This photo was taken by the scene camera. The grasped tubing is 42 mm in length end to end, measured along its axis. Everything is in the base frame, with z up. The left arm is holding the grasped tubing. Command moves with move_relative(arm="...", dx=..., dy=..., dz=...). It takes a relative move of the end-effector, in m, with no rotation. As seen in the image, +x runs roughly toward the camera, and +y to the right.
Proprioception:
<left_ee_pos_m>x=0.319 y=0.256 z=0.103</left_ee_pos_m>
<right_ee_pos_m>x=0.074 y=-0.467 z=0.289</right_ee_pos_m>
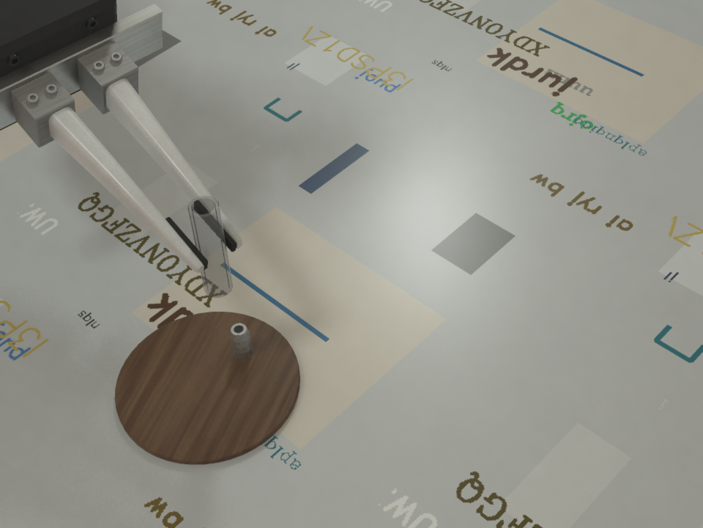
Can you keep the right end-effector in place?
move_relative(arm="right", dx=0.000, dy=0.000, dz=0.000)
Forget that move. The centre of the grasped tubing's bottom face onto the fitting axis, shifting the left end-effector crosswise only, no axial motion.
move_relative(arm="left", dx=-0.001, dy=0.004, dz=0.000)
